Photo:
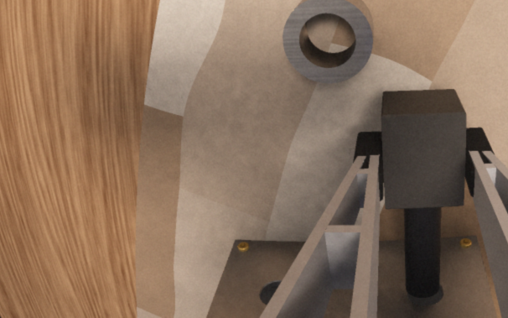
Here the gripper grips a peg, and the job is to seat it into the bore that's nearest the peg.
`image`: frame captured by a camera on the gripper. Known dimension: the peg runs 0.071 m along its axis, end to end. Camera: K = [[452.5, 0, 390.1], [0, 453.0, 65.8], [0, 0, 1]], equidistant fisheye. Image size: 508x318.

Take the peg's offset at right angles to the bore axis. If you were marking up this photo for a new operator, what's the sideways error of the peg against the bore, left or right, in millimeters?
Left, 1.0 mm
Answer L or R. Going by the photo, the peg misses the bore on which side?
L
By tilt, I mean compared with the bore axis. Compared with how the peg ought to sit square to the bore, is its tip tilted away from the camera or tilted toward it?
Toward it
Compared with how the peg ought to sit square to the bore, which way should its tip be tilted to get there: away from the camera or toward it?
Away from the camera
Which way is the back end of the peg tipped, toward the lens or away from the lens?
Away from the lens
